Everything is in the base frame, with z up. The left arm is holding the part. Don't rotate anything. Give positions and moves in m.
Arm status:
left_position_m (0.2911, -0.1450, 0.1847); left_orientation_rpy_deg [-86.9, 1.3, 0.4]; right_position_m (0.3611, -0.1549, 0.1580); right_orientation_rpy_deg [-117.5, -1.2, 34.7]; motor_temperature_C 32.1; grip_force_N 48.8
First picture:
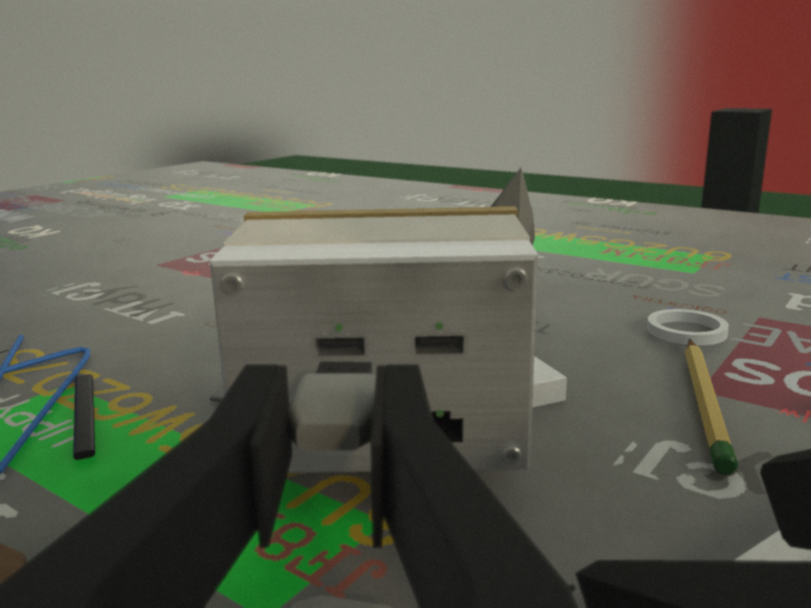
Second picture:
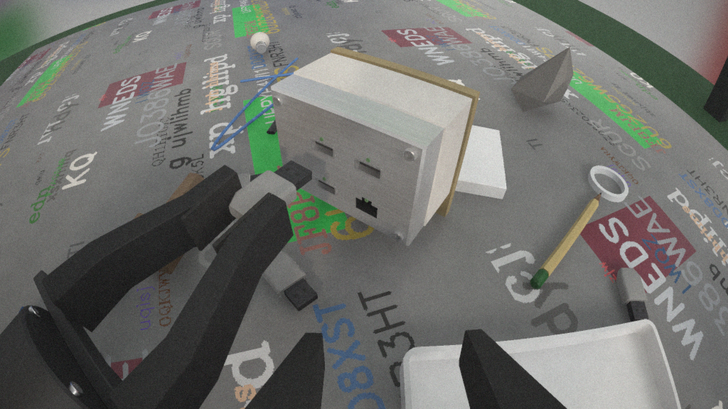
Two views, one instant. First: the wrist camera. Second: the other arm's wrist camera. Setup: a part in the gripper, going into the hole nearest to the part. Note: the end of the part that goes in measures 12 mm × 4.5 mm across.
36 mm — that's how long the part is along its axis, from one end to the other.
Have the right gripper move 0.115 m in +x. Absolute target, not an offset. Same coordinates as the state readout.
(0.4761, -0.1549, 0.1580)

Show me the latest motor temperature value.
32.1 C
